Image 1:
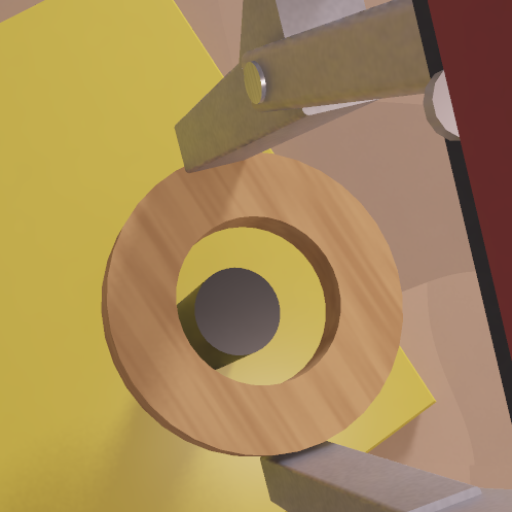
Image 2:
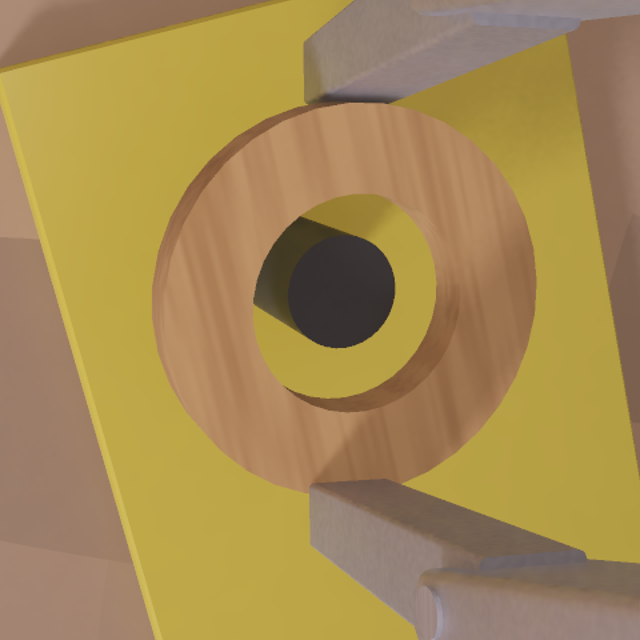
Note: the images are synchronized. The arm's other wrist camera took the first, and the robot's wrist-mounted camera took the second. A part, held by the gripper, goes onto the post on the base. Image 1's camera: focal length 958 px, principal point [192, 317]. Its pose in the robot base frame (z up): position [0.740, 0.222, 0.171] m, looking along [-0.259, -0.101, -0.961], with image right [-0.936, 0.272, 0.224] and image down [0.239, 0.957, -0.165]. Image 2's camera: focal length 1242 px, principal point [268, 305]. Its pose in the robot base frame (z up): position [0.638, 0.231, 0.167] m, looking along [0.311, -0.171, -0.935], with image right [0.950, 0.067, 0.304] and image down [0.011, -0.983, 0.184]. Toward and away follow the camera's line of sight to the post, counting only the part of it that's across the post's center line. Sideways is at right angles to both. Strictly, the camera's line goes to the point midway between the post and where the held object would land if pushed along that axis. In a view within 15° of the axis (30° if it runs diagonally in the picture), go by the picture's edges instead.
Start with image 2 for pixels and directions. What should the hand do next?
It's lined up and straight, so slide it straight on.
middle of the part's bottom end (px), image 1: [248, 307]
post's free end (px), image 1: [237, 311]
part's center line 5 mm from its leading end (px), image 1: [257, 301]
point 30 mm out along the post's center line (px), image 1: [301, 270]
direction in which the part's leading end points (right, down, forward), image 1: [-0.22, 0.17, 0.96]
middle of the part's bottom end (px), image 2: [339, 294]
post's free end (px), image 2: [342, 292]
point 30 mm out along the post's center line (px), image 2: [451, 344]
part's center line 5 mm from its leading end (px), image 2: [354, 302]
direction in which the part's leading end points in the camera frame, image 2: [-0.31, -0.18, 0.93]
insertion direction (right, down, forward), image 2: [-0.30, -0.18, 0.93]
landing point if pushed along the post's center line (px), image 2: [333, 292]
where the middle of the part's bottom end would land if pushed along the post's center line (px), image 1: [244, 309]
